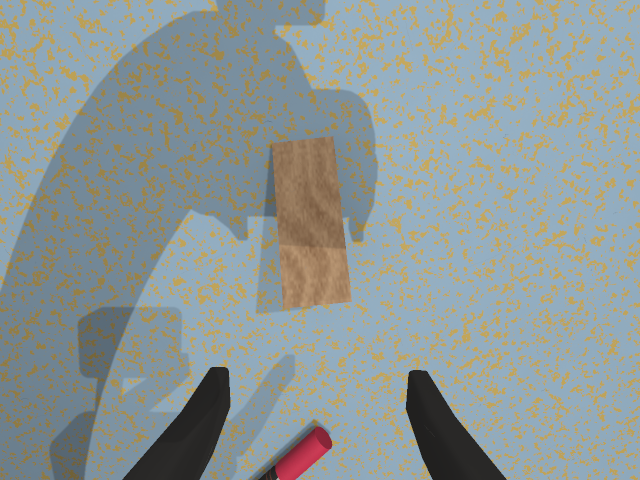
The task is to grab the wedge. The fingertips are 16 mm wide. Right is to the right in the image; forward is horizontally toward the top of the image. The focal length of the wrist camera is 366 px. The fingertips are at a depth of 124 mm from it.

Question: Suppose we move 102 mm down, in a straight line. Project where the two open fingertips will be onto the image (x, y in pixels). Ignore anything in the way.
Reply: (270, 282) and (369, 284)

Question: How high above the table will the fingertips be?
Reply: 6 mm

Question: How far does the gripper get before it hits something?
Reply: All the way
